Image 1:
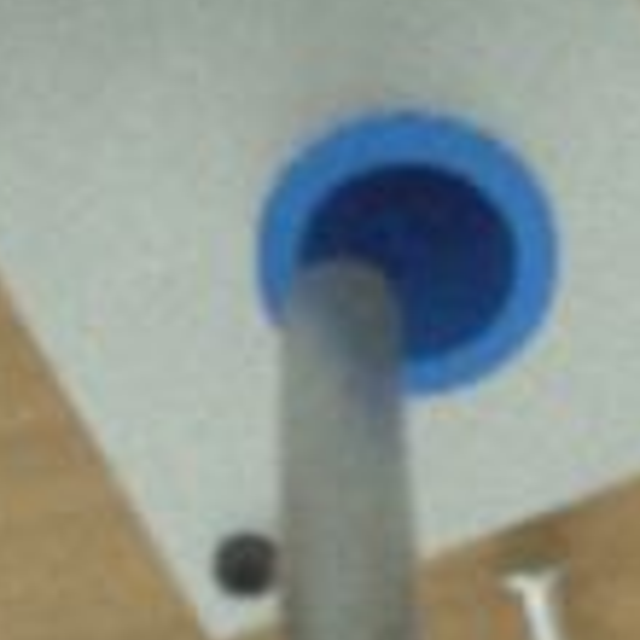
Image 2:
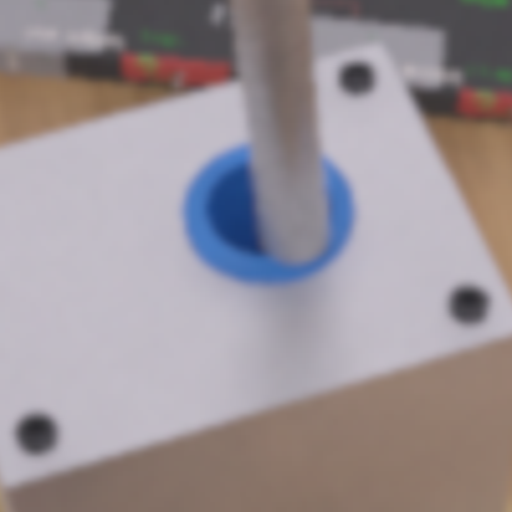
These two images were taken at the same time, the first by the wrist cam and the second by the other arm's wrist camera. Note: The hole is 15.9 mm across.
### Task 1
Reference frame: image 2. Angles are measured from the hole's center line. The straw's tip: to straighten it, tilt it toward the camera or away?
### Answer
Away, by 2°.

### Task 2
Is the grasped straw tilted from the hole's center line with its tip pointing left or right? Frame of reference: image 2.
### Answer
Right

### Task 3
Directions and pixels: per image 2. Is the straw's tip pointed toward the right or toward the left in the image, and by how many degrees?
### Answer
Toward the right, 2°

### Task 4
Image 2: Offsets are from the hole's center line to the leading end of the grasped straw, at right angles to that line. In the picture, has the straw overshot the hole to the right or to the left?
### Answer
It has overshot to the right.

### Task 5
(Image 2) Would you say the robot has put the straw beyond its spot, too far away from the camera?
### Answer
No

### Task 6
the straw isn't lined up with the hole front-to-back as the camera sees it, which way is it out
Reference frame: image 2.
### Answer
forward, toward the camera

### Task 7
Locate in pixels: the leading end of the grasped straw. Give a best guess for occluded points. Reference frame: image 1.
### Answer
[338, 315]

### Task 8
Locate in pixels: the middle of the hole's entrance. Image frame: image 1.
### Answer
[407, 263]

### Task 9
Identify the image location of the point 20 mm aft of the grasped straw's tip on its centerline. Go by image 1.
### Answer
[342, 432]

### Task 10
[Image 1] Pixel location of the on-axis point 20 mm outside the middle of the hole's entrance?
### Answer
[409, 389]

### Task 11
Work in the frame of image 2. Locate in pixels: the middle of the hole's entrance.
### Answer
[268, 206]

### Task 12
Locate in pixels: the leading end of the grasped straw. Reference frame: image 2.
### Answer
[295, 236]

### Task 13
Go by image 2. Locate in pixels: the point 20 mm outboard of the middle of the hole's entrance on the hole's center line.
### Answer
[262, 100]

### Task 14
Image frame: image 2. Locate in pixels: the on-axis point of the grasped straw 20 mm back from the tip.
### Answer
[283, 128]

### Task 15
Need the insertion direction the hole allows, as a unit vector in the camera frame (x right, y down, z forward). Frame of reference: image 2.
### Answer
[0.04, 0.57, 0.82]

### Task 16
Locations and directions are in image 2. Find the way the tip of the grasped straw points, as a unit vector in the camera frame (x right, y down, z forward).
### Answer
[0.08, 0.59, 0.80]

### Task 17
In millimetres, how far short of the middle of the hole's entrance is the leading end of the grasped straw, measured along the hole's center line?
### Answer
0.4 mm

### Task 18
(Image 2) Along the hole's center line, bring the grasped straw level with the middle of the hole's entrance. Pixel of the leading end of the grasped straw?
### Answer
[295, 238]

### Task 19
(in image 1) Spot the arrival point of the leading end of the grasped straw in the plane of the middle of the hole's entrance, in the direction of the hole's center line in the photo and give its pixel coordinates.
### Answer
[338, 312]

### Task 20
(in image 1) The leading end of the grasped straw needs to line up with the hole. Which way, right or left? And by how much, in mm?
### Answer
4.9 mm right

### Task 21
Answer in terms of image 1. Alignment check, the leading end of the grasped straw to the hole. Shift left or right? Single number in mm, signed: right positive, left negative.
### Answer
4.9
